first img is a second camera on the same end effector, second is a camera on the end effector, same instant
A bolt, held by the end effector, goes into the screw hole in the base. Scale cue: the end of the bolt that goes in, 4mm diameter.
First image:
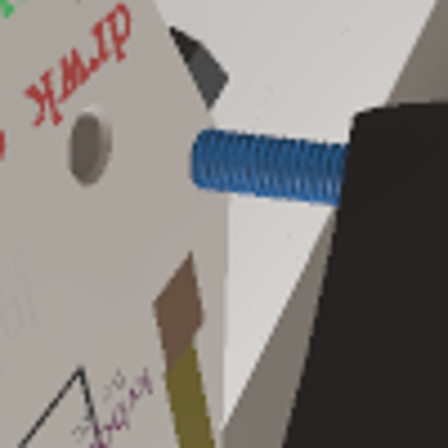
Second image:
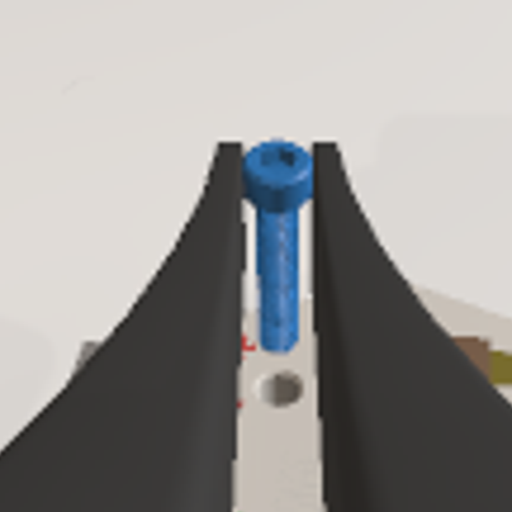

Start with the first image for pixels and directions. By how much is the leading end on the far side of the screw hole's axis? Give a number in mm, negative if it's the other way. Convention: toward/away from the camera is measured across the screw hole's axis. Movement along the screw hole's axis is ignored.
0.0

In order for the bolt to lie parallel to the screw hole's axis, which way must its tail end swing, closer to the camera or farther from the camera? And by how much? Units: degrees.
0 degrees

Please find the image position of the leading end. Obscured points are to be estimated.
(202, 158)

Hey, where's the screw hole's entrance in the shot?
(90, 145)

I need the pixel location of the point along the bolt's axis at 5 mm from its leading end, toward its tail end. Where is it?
(276, 167)

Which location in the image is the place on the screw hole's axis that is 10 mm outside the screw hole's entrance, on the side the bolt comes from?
(233, 162)

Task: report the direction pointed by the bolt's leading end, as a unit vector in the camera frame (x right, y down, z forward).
[-0.96, -0.09, 0.26]

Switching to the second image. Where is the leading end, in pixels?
(278, 340)

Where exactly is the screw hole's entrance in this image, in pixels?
(278, 388)

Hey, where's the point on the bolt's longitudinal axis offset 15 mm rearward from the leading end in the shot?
(277, 235)

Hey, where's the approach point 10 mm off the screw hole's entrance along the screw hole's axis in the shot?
(278, 326)

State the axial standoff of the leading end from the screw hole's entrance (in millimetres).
7.9

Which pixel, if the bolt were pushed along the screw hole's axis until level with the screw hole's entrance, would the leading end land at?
(278, 388)

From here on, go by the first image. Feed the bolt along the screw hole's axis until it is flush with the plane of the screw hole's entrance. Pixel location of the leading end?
(90, 145)

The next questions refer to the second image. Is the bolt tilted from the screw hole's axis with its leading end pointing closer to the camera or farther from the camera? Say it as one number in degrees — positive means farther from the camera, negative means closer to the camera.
0

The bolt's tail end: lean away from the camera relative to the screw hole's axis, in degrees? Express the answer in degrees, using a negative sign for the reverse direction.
0
